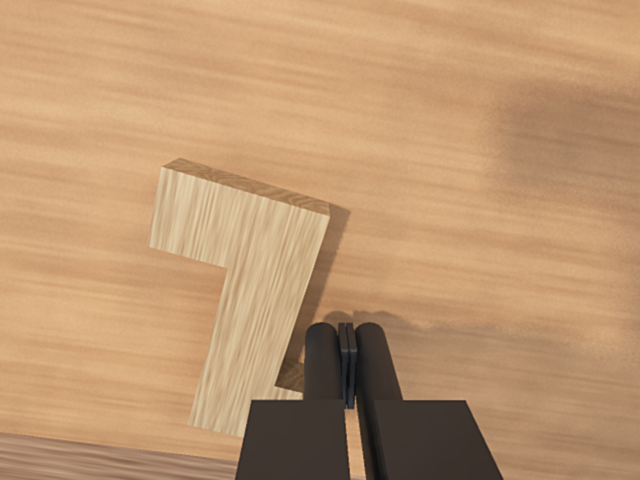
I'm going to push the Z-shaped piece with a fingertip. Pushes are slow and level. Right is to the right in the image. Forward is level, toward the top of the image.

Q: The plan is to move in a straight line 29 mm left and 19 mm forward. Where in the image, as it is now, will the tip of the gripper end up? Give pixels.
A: (254, 299)

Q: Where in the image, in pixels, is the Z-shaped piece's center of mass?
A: (255, 317)

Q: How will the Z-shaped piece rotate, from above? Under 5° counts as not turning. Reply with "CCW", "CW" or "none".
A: CCW
